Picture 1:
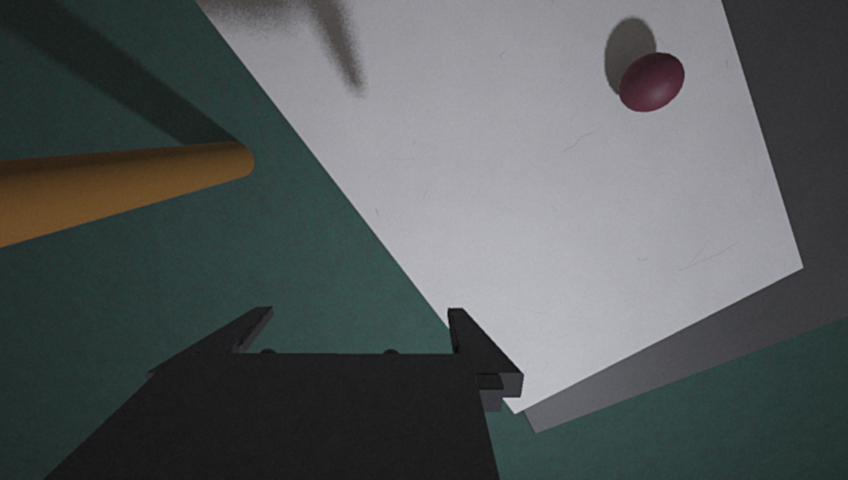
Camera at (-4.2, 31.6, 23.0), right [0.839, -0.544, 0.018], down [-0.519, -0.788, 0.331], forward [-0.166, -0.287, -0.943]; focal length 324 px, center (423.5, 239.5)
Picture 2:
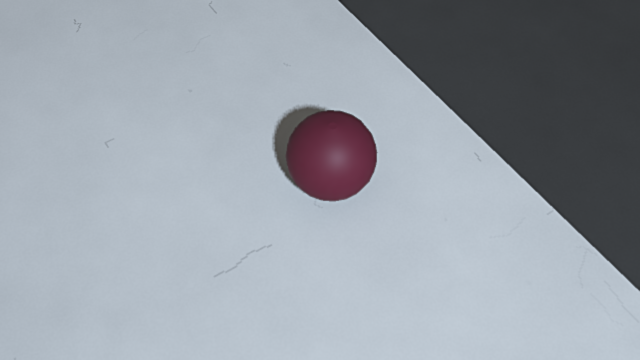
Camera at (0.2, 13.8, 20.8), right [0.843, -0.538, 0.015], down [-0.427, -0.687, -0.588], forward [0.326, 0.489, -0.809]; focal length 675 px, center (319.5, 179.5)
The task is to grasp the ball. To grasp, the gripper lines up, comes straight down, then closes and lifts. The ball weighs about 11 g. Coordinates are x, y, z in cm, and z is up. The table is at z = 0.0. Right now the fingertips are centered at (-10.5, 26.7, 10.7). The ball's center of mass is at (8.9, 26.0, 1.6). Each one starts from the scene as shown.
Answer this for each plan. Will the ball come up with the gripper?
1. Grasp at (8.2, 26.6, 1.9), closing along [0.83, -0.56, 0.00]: Yes
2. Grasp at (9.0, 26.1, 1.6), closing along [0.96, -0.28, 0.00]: Yes
